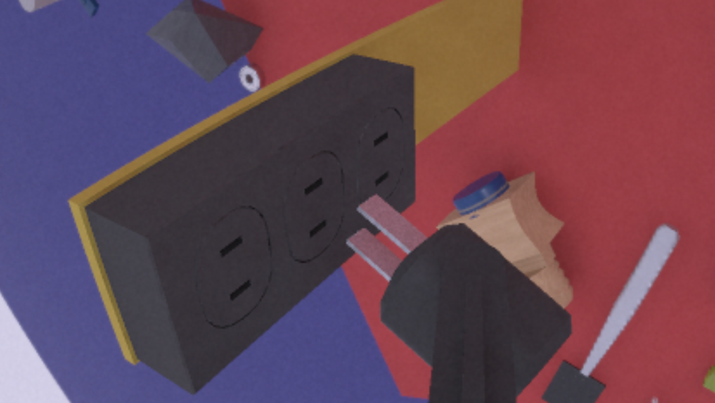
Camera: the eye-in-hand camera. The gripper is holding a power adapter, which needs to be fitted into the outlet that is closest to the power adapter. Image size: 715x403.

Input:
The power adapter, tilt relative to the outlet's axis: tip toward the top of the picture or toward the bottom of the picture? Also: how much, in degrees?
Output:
Up, 20 deg
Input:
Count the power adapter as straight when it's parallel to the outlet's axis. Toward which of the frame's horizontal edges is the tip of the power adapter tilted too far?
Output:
Toward the top edge
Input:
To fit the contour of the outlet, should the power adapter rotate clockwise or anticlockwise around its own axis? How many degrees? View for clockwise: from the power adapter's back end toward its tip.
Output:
Clockwise, 2 deg
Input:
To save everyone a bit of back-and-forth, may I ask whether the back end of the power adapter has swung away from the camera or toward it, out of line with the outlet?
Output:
Away
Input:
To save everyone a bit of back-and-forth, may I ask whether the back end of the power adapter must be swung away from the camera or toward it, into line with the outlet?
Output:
Toward
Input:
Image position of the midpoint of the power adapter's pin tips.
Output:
[360, 218]
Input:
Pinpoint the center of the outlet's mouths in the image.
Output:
[315, 207]
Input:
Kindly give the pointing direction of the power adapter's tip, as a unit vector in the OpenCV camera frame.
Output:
[-0.72, -0.65, 0.24]
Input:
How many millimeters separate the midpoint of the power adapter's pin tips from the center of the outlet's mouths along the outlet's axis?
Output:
14 mm
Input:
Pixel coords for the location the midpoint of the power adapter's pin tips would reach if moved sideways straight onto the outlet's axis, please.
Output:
[360, 224]
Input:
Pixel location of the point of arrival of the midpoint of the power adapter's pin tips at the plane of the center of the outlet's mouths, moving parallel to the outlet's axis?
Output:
[315, 202]
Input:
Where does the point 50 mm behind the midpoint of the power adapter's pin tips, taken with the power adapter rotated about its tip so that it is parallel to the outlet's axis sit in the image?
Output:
[551, 289]
